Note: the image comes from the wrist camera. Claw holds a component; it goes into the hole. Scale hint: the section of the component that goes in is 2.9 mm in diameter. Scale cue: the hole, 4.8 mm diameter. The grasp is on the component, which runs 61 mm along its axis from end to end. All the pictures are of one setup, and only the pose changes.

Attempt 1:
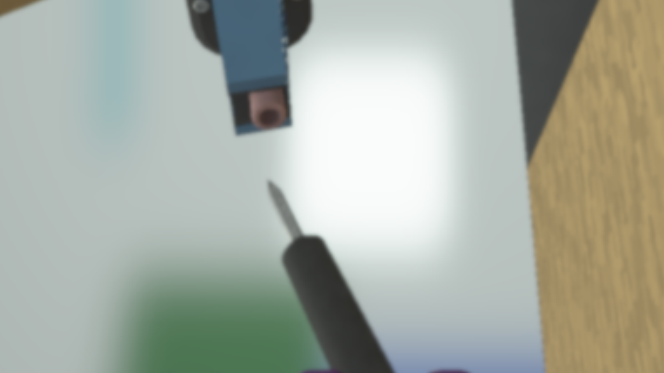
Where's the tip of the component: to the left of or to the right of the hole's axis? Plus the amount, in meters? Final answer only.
Left, 0.0018 m
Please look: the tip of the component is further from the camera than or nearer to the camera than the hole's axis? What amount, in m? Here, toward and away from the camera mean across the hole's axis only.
Further, 0.0001 m
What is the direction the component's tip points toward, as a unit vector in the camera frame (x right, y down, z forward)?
[-0.44, -0.47, 0.77]
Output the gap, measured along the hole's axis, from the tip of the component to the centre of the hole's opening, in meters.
0.0200 m

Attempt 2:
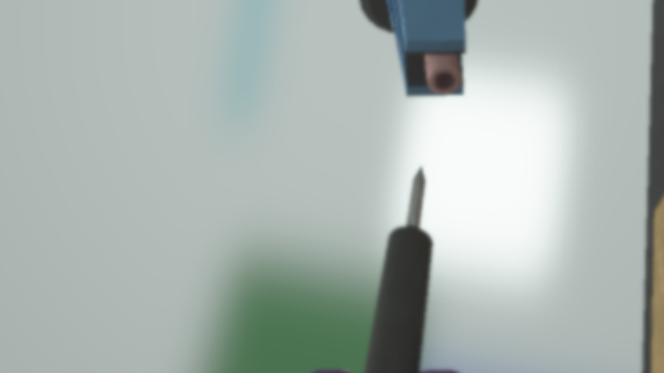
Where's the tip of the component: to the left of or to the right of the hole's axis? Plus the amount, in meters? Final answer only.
Left, 0.0065 m
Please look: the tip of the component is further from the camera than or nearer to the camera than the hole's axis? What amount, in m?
Further, 0.0081 m
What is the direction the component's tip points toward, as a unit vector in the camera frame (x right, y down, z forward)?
[0.14, -0.51, 0.85]
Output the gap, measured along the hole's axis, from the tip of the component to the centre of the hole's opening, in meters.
0.0176 m

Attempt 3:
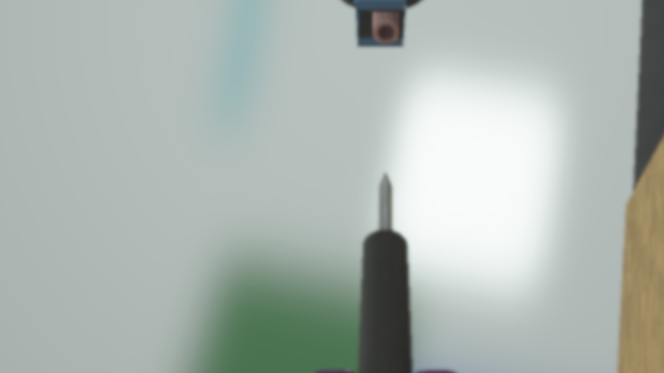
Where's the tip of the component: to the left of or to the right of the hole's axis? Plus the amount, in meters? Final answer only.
Left, 0.0001 m
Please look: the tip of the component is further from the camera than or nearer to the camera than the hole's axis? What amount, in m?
Nearer, 0.0003 m
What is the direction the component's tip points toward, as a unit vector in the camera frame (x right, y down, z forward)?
[0.00, -0.47, 0.88]
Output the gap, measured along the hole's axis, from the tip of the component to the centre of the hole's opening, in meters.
0.0588 m

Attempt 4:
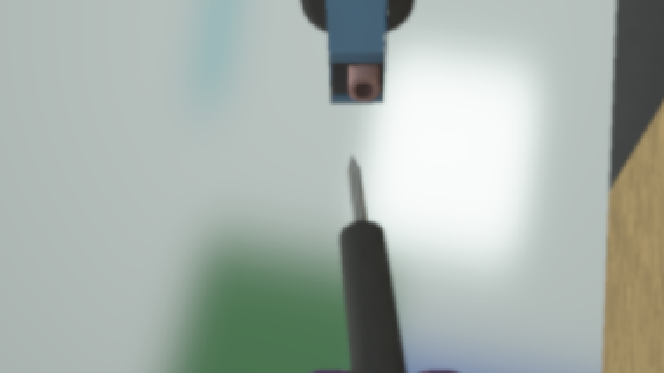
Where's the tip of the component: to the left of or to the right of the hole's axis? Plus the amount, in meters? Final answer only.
Left, 0.0027 m
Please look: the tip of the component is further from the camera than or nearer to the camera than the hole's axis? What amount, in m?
Nearer, 0.0036 m
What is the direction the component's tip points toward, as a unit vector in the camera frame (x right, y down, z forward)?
[-0.13, -0.56, 0.82]
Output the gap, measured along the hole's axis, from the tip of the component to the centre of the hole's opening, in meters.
0.0273 m

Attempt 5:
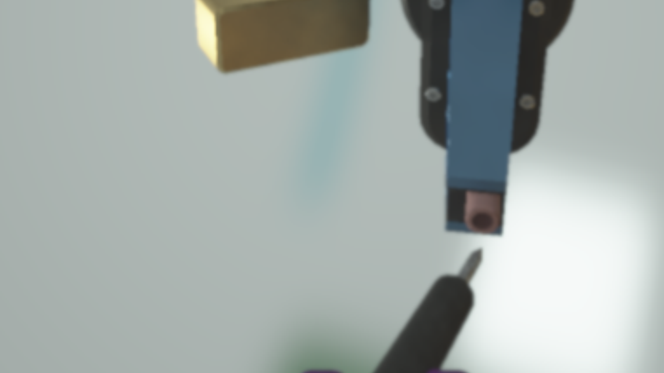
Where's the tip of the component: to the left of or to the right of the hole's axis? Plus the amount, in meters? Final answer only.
0.0000 m
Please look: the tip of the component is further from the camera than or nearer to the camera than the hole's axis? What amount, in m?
0.0000 m
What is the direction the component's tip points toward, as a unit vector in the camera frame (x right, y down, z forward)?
[0.38, -0.14, 0.91]
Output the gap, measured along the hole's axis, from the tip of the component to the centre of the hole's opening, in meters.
0.0089 m

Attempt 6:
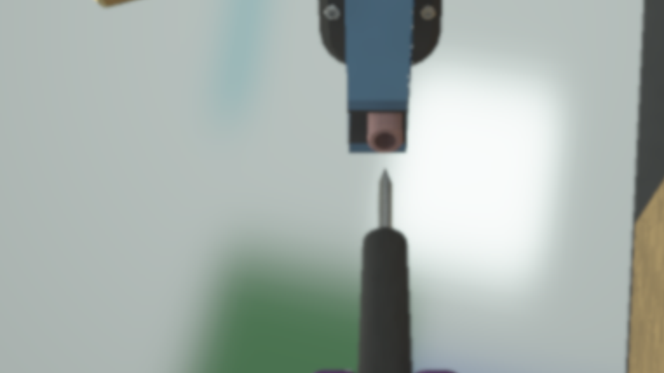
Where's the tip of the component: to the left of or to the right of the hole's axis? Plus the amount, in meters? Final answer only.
0.0000 m
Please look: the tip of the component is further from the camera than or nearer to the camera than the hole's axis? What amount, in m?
0.0000 m
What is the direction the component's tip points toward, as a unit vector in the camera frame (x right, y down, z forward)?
[0.00, -0.49, 0.87]
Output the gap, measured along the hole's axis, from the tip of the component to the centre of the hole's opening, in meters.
0.0090 m
